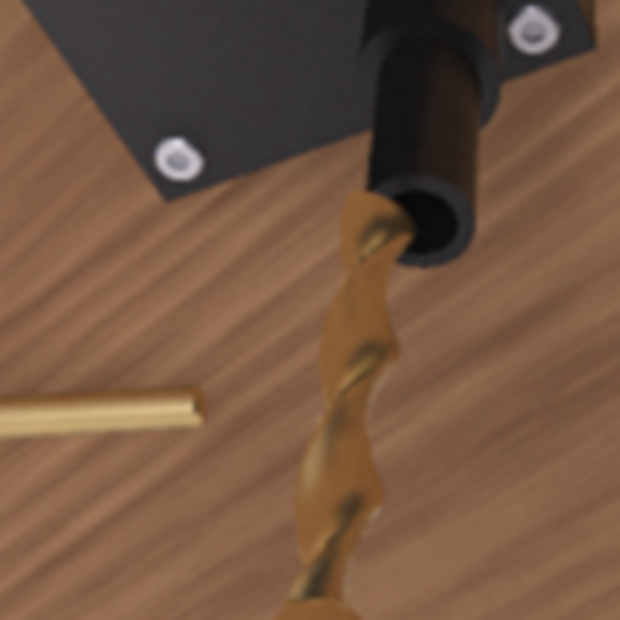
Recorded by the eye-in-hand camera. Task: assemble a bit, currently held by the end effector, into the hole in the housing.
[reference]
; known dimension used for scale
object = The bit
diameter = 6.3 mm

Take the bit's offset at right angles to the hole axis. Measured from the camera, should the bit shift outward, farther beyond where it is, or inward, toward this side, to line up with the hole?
Outward
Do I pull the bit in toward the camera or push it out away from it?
Push it out away from the camera, 3 mm.
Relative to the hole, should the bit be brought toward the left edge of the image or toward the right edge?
It should be brought toward the right edge.
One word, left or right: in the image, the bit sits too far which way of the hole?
left
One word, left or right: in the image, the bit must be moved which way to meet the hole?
right
